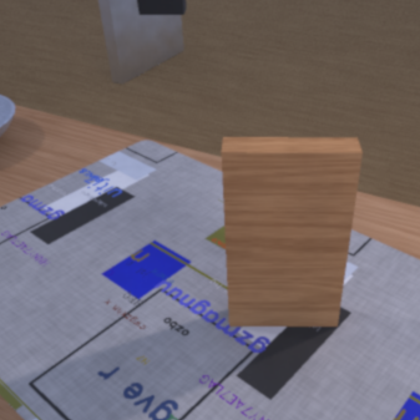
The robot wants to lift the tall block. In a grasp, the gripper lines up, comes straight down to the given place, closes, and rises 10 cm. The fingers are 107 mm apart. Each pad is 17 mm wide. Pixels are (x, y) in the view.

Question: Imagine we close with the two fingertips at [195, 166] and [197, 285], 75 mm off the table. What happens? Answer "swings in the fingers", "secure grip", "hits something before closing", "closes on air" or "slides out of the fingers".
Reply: closes on air
